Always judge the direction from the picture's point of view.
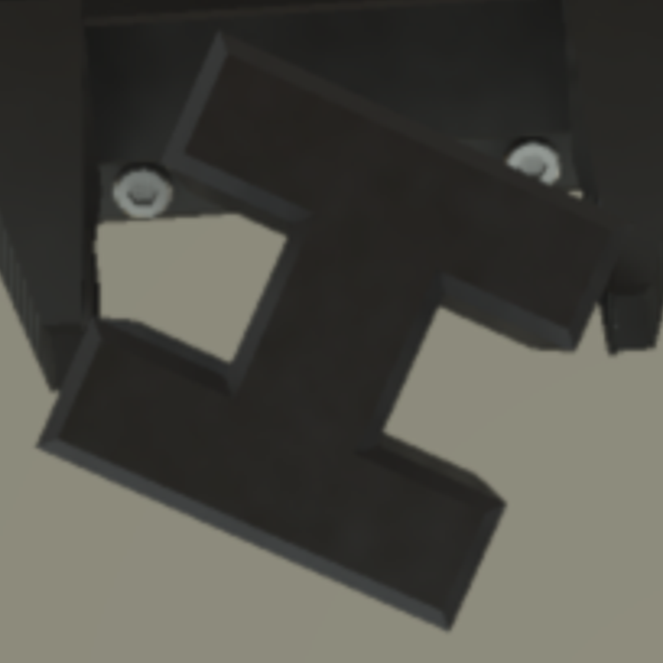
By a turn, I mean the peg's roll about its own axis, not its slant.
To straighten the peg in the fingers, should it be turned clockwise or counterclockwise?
counterclockwise

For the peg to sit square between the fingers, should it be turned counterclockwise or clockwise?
counterclockwise
